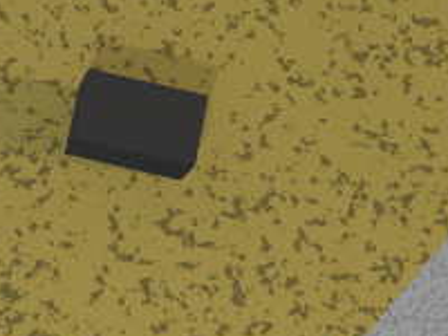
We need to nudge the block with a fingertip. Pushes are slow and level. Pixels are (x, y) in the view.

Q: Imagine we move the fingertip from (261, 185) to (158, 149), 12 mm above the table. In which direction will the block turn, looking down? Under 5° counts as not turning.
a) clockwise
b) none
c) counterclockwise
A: a
